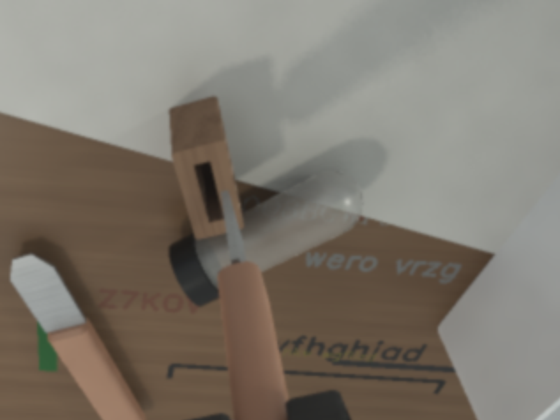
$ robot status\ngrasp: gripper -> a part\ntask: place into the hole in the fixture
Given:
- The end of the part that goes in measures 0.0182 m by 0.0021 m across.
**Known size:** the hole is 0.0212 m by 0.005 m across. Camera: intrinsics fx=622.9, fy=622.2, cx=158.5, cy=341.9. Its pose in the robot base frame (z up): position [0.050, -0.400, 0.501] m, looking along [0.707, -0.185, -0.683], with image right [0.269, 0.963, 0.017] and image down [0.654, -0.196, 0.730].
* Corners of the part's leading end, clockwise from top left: [224, 191], [228, 190], [234, 212], [231, 213]
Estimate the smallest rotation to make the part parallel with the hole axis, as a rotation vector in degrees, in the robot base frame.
[0, 2, 0]
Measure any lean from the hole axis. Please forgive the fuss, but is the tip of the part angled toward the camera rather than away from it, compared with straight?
No
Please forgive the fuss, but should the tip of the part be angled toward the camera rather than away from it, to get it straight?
Yes
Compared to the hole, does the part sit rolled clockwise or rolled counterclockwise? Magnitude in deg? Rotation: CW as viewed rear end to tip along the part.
3° counterclockwise
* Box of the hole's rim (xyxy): [193, 161, 224, 222]
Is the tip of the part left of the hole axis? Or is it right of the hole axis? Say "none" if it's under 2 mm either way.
Right
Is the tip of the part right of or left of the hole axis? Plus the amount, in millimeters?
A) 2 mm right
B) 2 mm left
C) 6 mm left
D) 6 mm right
D
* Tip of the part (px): [229, 202]
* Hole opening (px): [209, 193]
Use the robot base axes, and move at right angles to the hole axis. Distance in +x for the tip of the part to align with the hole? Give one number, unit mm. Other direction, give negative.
-2
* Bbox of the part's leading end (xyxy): [224, 190, 234, 213]
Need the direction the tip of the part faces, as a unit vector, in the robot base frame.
[0.04, 0.00, -1.00]
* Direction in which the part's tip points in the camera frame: [-0.01, -0.70, 0.71]
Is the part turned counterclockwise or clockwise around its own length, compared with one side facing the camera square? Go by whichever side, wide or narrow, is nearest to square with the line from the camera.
Counterclockwise
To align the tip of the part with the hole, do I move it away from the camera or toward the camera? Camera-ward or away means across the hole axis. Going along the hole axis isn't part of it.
Toward
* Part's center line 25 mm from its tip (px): [237, 252]
